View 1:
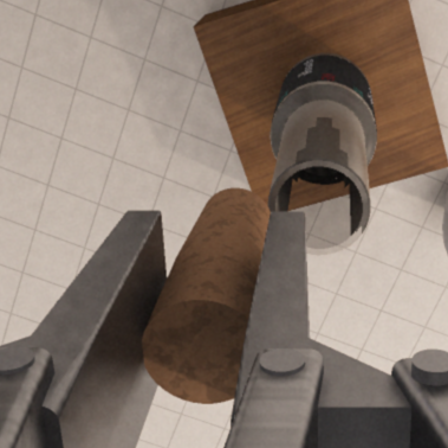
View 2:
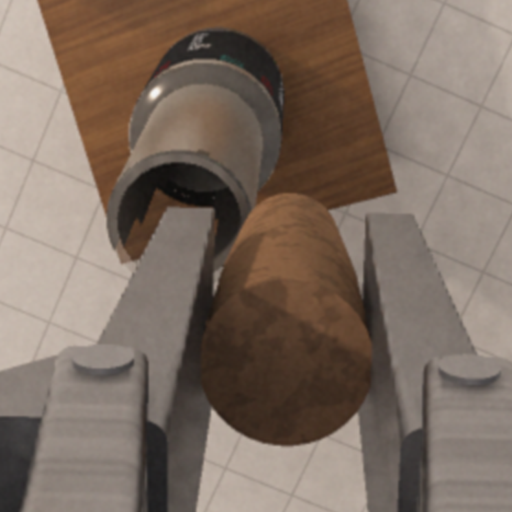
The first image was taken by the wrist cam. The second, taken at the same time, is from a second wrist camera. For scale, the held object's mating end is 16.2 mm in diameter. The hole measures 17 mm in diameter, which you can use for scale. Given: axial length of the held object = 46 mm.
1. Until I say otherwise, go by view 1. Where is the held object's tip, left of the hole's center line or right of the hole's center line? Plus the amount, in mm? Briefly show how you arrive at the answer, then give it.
Tip at (237, 220), hole at (319, 208)
Gap along the axis ≈ 6.7 mm
Pushed straight in, it lands at (240, 207)
Its miss has a component of 77.3 px left
Scale that way ≈ 5.18 px/mm
Offset = 77.3 / 5.18 = 14.9 mm
=> 14.9 mm left
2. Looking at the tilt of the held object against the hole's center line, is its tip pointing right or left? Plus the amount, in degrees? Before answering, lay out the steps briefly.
Tip at (237, 220)
30 mm back along its center line: (217, 298)
If it were straight, that would be at (216, 290)
The difference has a component of 2.2 px right
At about 6.5 px/mm, that's 2.2 / 6.5 = 0.3 mm
Its rear end leans asin(0.3 / 30) = 1° that way, so its tip points left
=> 1° left
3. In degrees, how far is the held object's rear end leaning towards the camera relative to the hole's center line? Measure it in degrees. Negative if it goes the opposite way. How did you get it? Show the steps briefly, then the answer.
If it were straight, the held object would be seen about 22° from end-on
It's seen about 25° from end-on
Its rear end leans 25 - 22 = 3° farther from the camera, so its tip points closer to the camera
=> -3
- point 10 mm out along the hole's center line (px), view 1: (318, 227)
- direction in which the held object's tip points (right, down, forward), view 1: [-0.01, -0.47, 0.88]
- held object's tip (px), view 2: (290, 241)
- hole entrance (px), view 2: (179, 222)
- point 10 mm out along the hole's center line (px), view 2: (172, 245)
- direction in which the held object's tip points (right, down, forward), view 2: [0.01, -0.20, 0.98]
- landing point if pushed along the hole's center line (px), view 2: (290, 226)
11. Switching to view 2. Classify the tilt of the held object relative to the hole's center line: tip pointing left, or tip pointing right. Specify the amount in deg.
1° right
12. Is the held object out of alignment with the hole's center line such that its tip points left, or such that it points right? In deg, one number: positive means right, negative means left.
1
